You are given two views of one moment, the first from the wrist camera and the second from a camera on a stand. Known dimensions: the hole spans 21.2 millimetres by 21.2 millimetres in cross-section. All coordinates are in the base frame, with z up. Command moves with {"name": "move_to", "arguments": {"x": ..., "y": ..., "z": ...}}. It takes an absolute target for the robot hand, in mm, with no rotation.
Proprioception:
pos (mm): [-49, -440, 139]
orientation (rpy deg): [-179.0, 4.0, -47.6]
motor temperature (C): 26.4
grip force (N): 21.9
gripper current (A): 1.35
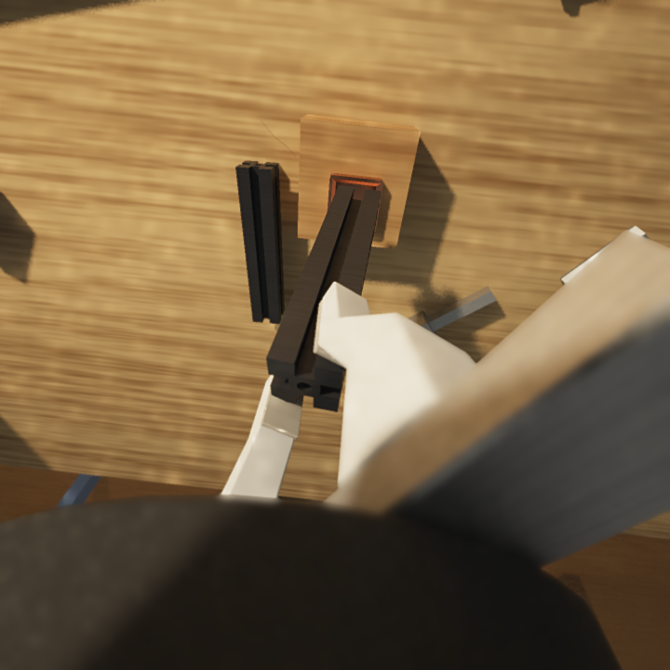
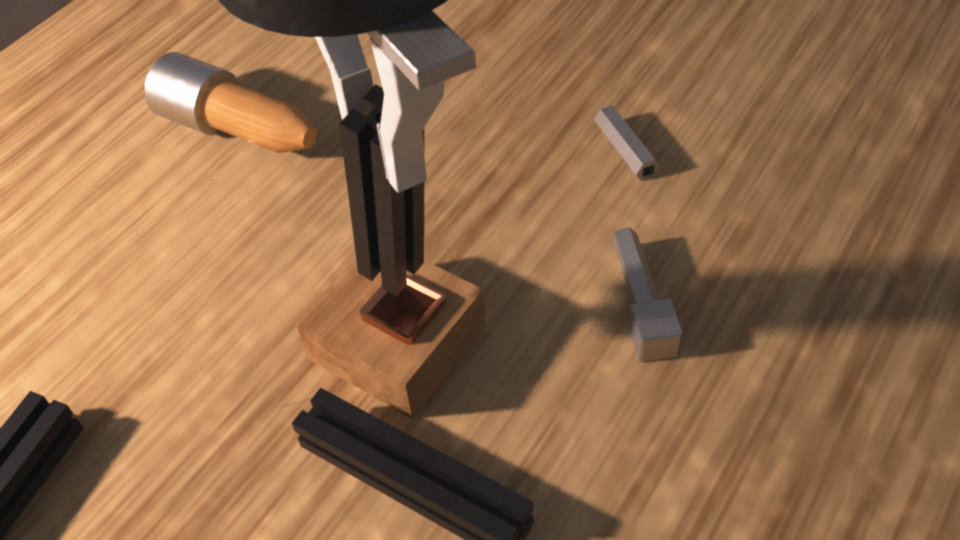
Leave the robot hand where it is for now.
{"name": "move_to", "arguments": {"x": -49, "y": -440, "z": 139}}
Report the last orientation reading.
[-179.0, 4.0, -47.6]
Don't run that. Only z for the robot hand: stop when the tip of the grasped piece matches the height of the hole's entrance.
{"name": "move_to", "arguments": {"x": -49, "y": -440, "z": 119}}
